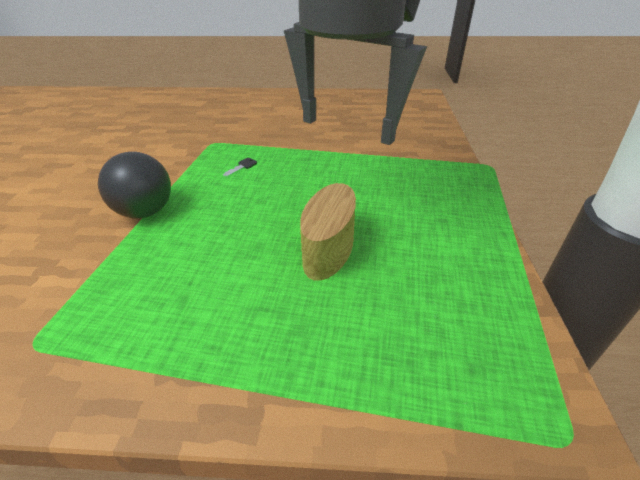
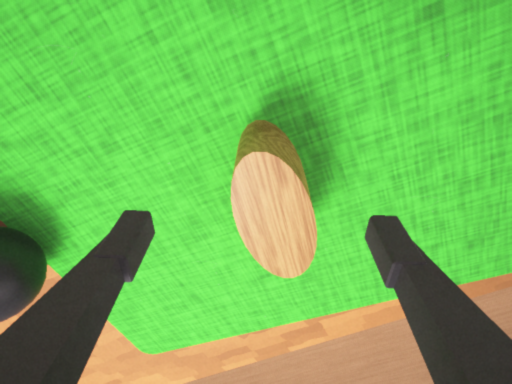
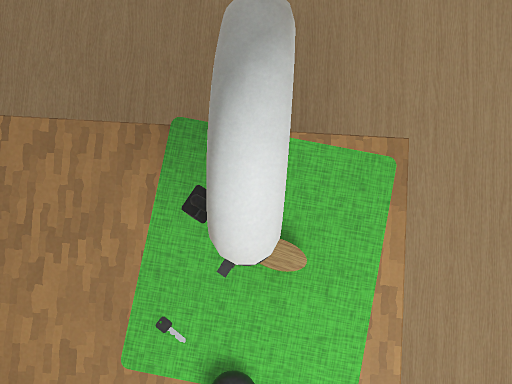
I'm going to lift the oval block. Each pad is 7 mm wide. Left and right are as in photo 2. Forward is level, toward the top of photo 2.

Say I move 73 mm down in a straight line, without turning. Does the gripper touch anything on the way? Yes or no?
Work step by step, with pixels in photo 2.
Path of the gripper's tip: (259, 224) to (261, 138)
Height above the table: 99 mm to 26 mm
Nothing is in the way.
Answer: No
